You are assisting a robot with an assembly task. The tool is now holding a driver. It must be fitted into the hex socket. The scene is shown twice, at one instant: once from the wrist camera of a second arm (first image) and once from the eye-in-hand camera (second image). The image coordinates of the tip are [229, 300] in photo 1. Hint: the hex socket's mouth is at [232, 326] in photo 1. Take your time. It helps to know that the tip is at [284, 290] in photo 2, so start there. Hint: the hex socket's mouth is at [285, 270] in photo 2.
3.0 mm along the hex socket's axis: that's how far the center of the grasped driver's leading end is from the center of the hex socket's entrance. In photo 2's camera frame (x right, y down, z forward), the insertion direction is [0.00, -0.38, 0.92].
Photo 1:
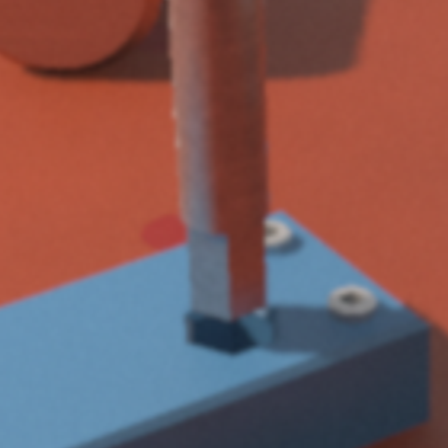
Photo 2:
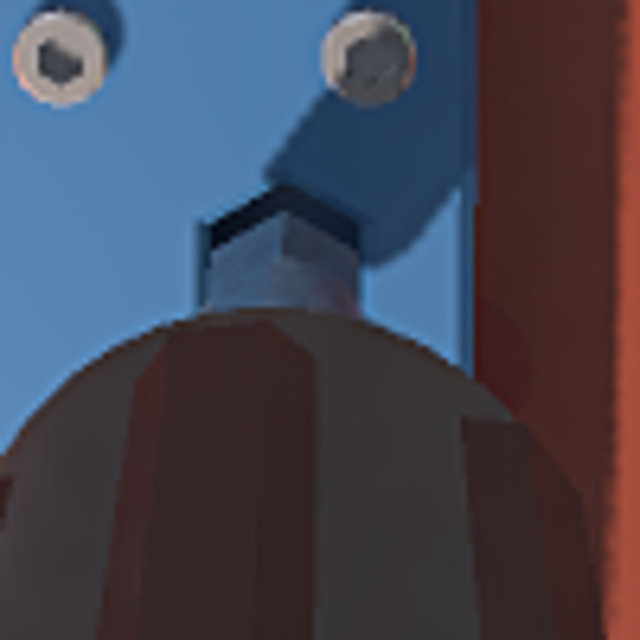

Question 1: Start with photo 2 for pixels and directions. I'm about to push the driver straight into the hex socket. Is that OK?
Yes. It's lined up and straight, so guide it straight in.
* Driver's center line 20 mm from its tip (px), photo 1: [221, 119]
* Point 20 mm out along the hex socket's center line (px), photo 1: [224, 147]
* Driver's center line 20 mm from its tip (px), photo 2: [280, 404]
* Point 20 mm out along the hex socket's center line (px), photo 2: [281, 380]
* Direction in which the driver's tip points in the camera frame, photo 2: [0.00, -0.38, 0.92]
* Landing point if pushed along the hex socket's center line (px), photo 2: [285, 274]
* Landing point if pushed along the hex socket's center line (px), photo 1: [230, 326]
